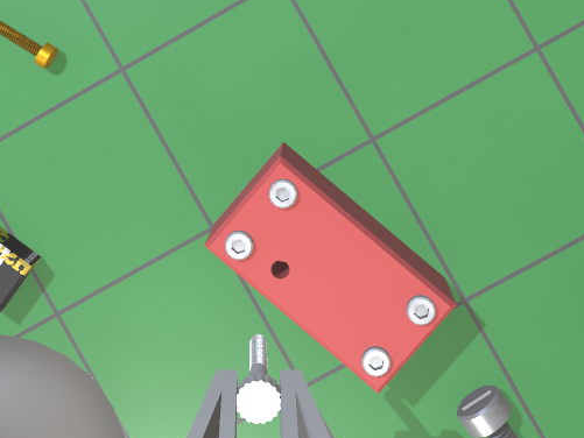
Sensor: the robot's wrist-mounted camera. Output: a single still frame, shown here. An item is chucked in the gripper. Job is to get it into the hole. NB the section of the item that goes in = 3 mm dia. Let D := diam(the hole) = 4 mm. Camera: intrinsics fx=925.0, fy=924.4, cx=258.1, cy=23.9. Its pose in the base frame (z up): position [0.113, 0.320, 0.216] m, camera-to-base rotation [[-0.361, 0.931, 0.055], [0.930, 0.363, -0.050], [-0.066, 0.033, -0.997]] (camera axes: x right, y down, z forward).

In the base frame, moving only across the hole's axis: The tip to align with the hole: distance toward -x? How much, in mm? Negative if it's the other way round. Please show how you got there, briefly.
Move to the right ≈ 1.9 mm, along [-0.21, 0.98, 0.00]
Move away from the viewer ≈ -2.4 mm, along [0.98, 0.21, 0.00]
x: 1.9 × -0.21 + -2.4 × 0.98 = -2.8 mm
Final answer: 2.8
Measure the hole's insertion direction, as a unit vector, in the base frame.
[0.00, 0.00, -1.00]
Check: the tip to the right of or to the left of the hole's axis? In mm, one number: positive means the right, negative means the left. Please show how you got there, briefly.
Tip at (258, 341), hole at (280, 269)
Gap along the axis ≈ 36.0 mm
Pushed straight in, it lands at (269, 278)
Its miss has a component of 9.0 px to the left
Scale that way ≈ 4.68 px/mm
Offset = 9.0 / 4.68 = 1.9 mm
Final answer: -1.9
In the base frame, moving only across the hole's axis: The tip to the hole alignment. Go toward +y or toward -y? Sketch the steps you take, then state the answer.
Move to the right ≈ 1.9 mm, along [-0.21, 0.98, 0.00]
Move away from the viewer ≈ -2.4 mm, along [0.98, 0.21, 0.00]
y: 1.9 × 0.98 + -2.4 × 0.21 = 1.4 mm
Final answer: +y
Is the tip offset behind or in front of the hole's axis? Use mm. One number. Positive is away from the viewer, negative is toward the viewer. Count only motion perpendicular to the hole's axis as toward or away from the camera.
2.4
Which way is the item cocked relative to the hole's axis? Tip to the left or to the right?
left
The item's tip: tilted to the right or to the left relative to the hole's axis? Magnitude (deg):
left, 5°
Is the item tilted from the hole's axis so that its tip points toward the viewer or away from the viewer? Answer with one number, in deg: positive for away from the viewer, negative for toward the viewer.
-5
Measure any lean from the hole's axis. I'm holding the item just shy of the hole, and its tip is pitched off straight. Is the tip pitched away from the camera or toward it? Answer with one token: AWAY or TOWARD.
TOWARD
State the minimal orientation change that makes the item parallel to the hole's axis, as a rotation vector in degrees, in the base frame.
[5, -3, 0]
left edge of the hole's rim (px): (271, 267)
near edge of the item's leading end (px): (259, 333)
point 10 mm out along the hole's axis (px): (278, 284)
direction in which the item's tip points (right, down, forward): [0.00, -0.12, 0.99]
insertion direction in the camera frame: [0.07, -0.03, 1.00]
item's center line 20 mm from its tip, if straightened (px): (249, 390)
